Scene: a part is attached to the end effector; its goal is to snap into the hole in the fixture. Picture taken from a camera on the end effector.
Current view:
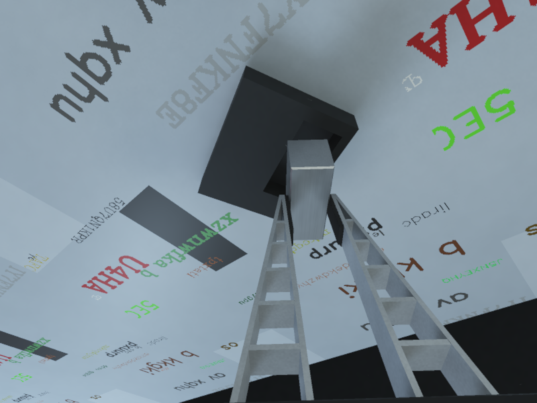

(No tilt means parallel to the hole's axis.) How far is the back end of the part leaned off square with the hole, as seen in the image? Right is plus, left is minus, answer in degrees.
3°

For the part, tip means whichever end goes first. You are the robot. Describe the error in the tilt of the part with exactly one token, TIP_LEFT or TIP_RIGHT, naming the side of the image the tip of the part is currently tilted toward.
TIP_LEFT

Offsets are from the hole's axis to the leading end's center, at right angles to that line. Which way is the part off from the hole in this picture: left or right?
right

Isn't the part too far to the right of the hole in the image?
Yes

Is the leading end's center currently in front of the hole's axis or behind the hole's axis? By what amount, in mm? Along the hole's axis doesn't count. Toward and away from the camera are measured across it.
In front, 3.0 mm

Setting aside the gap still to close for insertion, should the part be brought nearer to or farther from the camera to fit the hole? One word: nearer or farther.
farther

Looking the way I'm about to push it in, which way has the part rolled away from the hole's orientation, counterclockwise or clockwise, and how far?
Counterclockwise, 25°.

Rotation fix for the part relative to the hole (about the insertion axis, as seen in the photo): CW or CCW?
CW

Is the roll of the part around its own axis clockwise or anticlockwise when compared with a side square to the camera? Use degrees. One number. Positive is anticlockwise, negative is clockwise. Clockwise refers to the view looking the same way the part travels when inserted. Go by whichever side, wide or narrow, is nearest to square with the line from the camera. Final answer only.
-10

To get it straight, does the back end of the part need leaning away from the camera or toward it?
Toward the camera

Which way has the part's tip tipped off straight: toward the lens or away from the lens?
Toward the lens, by 2°.

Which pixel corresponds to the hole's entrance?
x=299, y=166

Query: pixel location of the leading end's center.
x=304, y=178

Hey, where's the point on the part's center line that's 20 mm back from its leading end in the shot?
x=308, y=205

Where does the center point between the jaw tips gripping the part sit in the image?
x=307, y=202

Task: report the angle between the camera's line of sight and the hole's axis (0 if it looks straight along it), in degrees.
36 deg

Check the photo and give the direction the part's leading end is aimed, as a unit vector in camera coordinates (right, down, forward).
[-0.02, -0.69, 0.72]

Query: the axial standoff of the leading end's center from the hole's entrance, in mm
15.4 mm

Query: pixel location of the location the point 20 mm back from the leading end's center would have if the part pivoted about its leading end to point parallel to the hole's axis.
x=305, y=204

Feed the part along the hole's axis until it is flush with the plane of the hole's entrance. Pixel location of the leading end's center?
x=302, y=161
